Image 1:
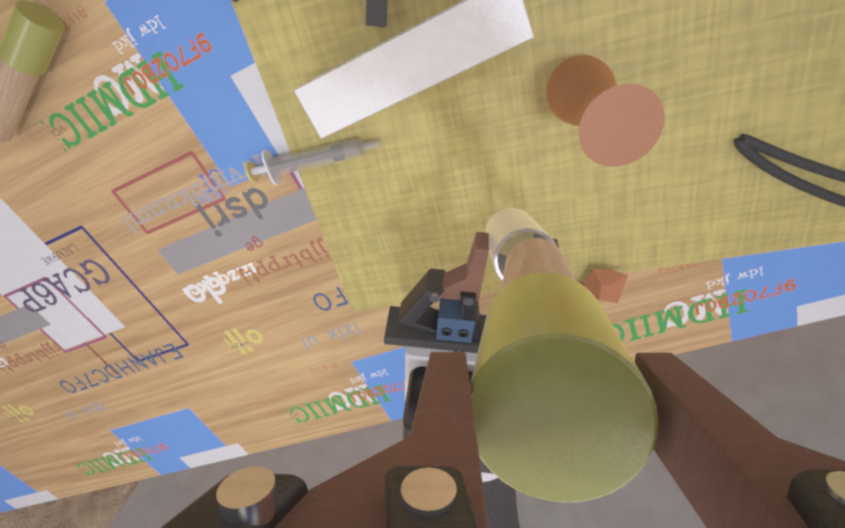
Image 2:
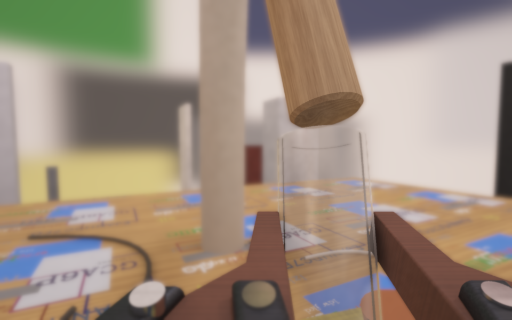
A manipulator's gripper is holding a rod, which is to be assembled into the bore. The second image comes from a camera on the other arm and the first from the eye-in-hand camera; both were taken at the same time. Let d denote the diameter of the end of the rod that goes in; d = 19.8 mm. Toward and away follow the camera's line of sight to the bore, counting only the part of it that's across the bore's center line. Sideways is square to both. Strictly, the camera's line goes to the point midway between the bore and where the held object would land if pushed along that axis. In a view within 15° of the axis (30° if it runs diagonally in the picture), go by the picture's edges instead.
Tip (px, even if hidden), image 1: x=534, y=266
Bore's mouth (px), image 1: x=526, y=259
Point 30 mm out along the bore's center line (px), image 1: x=542, y=287
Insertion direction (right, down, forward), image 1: [0.06, -0.28, 0.96]
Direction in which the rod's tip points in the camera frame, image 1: [0.21, -0.20, 0.96]
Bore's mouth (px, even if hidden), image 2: x=320, y=139
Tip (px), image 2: x=326, y=115
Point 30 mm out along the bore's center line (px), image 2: x=315, y=37
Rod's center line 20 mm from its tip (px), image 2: x=311, y=52
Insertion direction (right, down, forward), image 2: [0.00, 0.98, -0.20]
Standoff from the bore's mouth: 6 mm
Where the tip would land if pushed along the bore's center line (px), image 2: x=327, y=138
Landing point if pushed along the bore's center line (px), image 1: x=531, y=261
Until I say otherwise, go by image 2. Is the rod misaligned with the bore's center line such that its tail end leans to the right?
No
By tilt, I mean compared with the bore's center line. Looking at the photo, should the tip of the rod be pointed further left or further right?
It should be pointed further left.
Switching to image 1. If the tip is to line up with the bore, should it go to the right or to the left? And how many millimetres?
1 mm left
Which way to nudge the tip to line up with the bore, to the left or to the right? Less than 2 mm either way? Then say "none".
none
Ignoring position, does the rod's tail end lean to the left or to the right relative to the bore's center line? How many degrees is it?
5 degrees left
